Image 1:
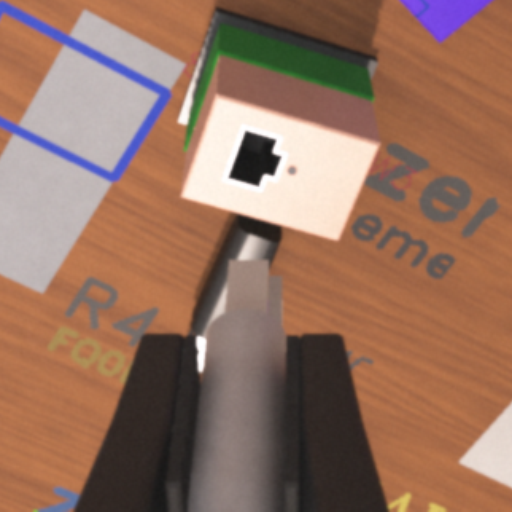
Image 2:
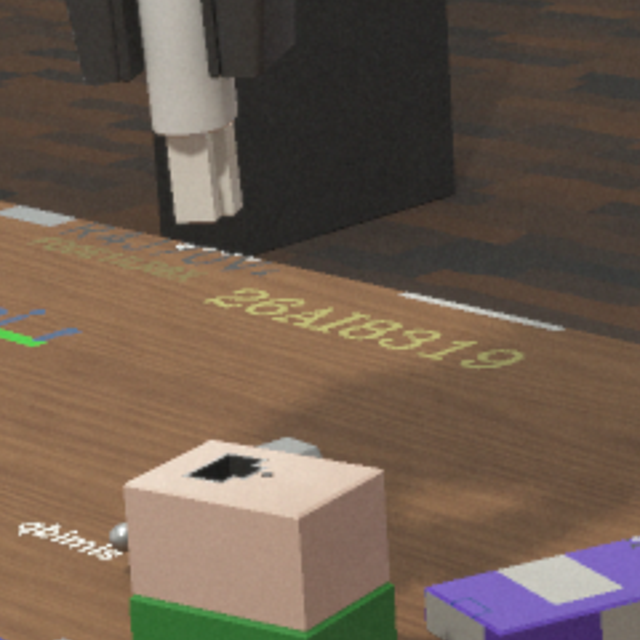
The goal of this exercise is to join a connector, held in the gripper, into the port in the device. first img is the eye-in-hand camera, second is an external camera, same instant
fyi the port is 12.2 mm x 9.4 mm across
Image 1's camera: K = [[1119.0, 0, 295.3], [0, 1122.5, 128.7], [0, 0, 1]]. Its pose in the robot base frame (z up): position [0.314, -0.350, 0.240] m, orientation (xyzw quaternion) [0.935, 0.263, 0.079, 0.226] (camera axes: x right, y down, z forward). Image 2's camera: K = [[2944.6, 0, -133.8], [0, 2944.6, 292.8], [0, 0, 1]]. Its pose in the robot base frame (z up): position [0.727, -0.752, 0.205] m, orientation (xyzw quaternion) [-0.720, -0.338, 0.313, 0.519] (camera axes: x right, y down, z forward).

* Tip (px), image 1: [249, 287]
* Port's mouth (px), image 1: [252, 158]
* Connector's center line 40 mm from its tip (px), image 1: [239, 468]
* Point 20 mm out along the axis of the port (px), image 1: [251, 210]
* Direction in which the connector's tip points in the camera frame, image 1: [0.00, -0.50, 0.87]
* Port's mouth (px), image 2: [225, 468]
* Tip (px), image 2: [205, 212]
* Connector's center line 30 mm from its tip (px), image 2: [185, 34]
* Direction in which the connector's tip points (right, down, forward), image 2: [0.14, 0.95, 0.29]
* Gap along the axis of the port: 44.3 mm
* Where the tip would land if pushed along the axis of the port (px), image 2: [224, 468]
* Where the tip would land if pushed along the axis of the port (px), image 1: [251, 158]

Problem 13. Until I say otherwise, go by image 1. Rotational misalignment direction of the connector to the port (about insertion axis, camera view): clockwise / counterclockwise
counterclockwise

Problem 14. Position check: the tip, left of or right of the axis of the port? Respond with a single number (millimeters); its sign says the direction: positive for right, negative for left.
-0.2

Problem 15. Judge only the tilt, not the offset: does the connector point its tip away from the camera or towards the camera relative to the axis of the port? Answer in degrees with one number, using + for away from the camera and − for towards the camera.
-2

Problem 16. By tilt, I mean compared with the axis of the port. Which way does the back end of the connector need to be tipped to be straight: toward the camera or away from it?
The back end needs to be tipped toward the camera.

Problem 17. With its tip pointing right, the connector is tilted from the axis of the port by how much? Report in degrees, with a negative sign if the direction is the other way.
2

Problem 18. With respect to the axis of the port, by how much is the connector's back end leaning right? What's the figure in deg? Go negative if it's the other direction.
-2

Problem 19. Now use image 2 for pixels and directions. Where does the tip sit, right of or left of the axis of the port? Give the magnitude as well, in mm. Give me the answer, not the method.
Left, 0.2 mm
